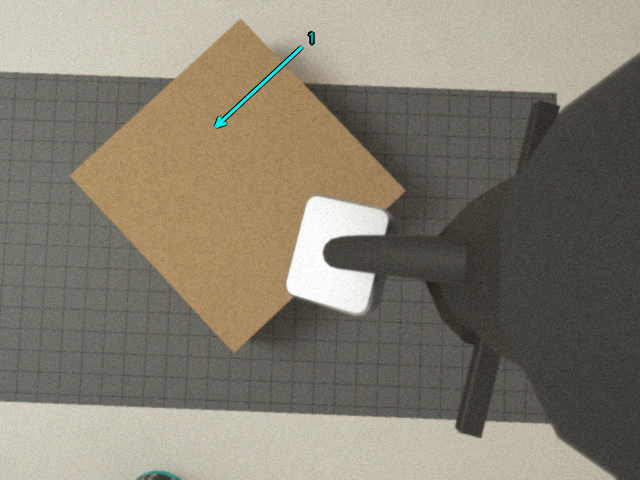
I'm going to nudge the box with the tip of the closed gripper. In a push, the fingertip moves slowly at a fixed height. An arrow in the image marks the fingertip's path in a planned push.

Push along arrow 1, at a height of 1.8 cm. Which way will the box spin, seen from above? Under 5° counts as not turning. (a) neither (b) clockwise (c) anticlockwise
c

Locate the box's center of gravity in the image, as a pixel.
[242, 188]
